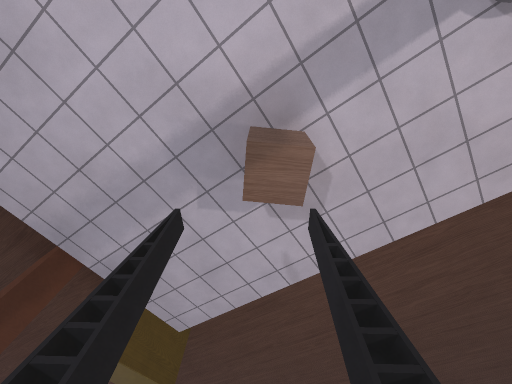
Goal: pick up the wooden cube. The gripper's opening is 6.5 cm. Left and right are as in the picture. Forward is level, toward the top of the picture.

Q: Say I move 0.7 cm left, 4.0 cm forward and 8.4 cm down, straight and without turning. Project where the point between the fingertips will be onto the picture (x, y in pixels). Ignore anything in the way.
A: [243, 110]

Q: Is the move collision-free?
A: Yes.
